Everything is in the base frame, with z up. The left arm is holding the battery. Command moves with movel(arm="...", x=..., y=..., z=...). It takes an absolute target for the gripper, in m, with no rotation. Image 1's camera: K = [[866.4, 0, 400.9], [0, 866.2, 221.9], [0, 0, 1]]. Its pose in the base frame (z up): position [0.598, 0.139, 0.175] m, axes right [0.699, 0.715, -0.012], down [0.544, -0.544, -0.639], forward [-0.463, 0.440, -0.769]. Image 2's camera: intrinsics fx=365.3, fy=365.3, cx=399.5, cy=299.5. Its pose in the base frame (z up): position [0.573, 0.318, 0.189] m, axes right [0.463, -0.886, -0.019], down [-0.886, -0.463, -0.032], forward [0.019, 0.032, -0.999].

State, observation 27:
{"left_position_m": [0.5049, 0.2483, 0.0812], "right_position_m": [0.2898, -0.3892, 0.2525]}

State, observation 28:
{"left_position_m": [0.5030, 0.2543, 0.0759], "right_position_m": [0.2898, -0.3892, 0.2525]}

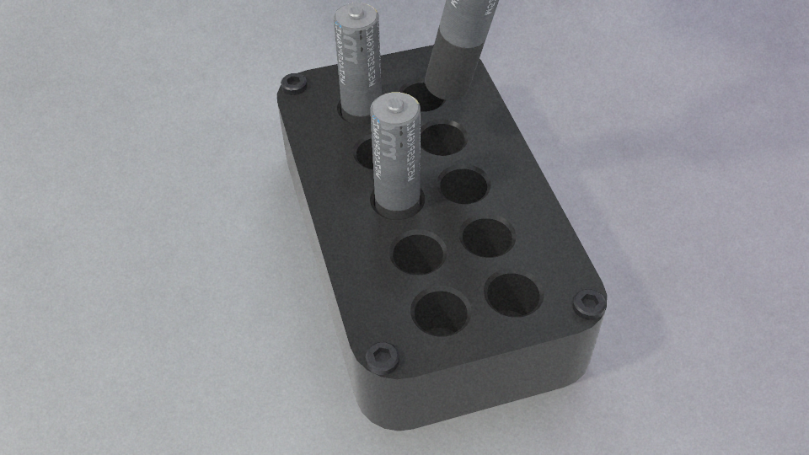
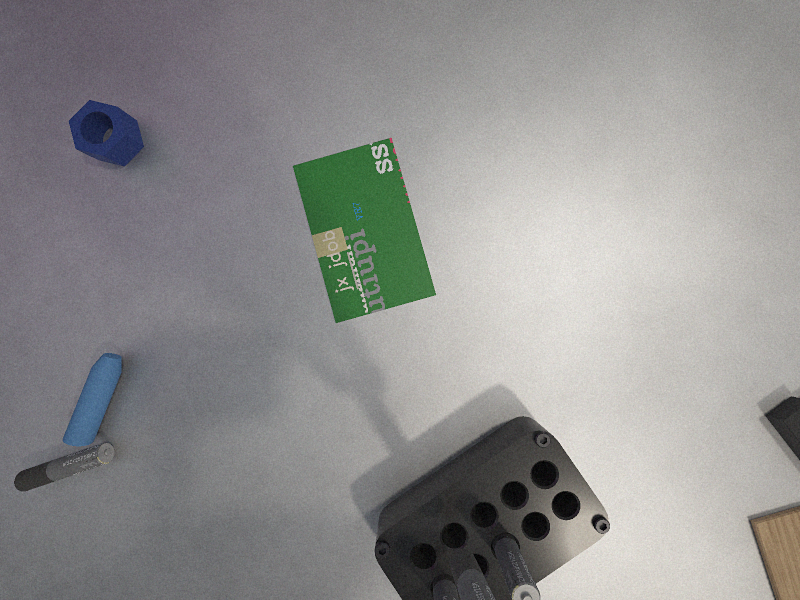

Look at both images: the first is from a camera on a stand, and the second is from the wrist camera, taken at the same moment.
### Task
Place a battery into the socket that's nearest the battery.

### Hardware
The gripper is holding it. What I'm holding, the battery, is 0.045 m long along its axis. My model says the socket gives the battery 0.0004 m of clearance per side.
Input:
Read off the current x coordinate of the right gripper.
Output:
0.2898 m
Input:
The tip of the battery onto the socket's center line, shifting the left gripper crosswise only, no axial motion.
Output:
movel(arm="left", x=0.5017, y=0.2548, z=0.0759)
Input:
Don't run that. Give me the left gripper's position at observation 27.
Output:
[0.5049, 0.2483, 0.0812]
